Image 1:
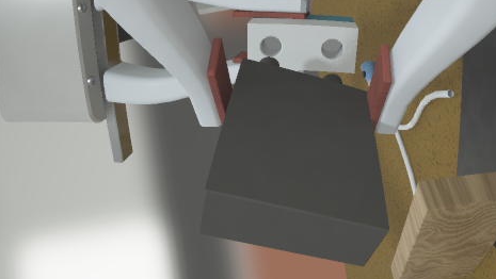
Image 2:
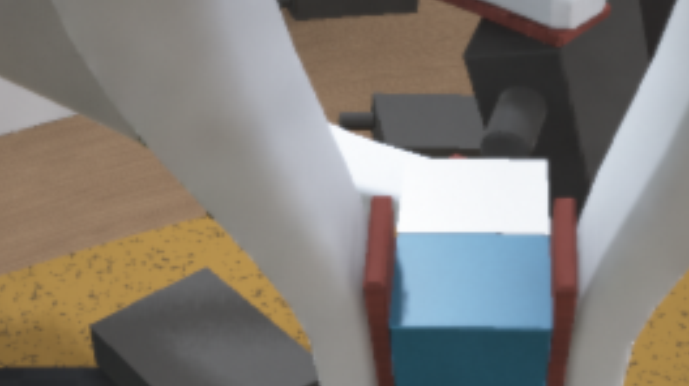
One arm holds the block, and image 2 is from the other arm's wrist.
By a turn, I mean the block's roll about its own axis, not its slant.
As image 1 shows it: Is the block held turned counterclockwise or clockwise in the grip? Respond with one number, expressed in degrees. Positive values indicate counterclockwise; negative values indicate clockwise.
-14.7
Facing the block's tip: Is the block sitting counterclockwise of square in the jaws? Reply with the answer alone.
Yes
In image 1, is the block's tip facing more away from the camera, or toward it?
Away
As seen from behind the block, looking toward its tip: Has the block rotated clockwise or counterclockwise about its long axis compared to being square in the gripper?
Clockwise
